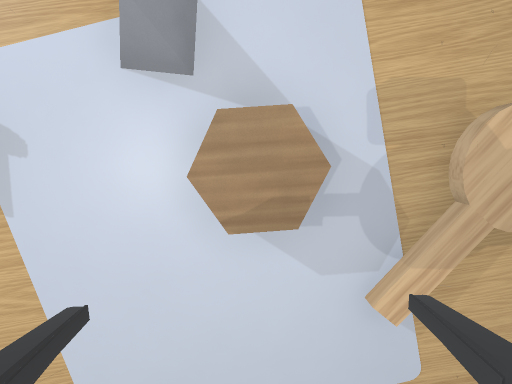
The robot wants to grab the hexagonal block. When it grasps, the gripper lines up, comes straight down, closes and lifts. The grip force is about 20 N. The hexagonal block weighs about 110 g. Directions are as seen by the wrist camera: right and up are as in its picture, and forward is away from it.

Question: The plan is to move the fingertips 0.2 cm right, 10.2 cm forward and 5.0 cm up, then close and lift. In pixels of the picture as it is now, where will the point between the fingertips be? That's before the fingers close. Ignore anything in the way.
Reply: (257, 169)

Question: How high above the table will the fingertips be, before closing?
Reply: 1.2 cm

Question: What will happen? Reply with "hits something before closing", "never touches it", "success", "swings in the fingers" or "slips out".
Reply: success

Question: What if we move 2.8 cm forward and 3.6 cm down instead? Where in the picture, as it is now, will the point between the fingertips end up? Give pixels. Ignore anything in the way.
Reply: (252, 365)

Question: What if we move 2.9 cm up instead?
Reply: (251, 213)
